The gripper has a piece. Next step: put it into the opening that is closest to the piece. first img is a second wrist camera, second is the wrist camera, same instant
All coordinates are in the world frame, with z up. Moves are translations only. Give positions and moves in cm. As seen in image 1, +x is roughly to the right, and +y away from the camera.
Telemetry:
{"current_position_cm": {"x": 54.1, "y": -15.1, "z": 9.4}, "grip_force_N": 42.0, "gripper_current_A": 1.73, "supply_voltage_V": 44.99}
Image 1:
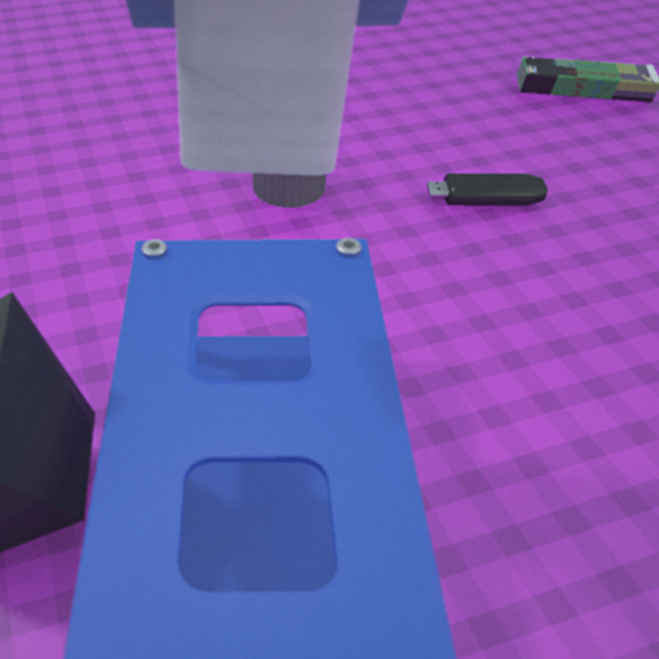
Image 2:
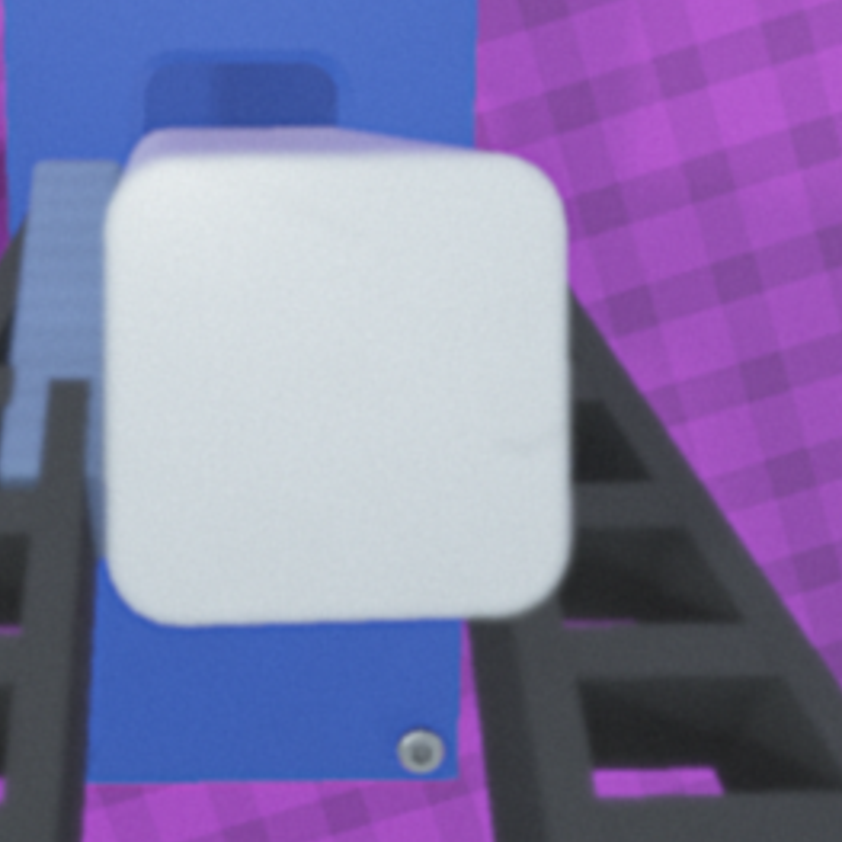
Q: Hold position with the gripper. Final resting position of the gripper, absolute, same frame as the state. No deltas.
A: {"x": 54.1, "y": -15.1, "z": 9.4}
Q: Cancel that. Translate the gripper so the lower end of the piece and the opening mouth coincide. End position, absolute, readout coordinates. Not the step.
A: {"x": 54.1, "y": -15.1, "z": 5.4}
